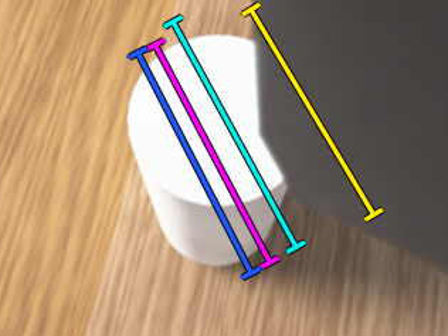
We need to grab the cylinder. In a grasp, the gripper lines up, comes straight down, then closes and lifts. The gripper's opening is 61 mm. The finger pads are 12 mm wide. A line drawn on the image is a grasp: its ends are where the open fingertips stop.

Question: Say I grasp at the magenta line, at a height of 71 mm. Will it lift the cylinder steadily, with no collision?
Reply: Yes
